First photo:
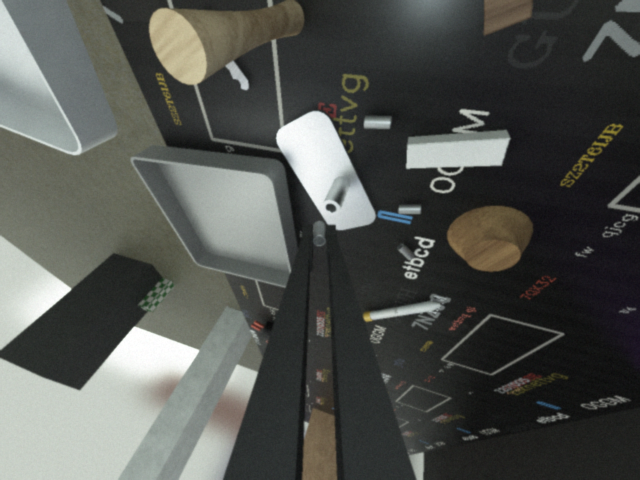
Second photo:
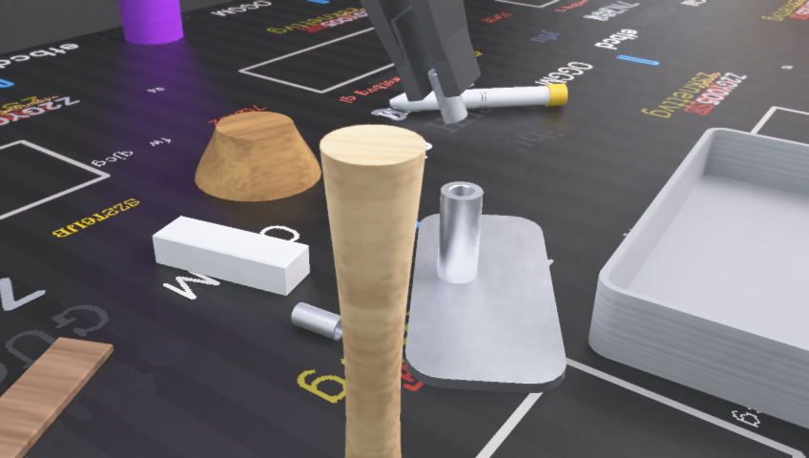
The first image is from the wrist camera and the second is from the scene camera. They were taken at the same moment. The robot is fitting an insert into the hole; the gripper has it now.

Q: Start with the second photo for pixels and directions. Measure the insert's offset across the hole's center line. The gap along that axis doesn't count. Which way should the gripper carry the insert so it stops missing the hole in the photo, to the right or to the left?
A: It should carry it to the right.
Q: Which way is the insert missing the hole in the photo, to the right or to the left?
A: It's missing it to the left.
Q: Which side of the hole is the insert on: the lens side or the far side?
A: the lens side
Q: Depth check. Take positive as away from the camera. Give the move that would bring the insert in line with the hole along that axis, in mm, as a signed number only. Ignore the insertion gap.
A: +5.9
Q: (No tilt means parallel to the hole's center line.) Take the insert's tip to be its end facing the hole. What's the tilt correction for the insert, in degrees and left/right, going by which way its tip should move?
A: 21° left
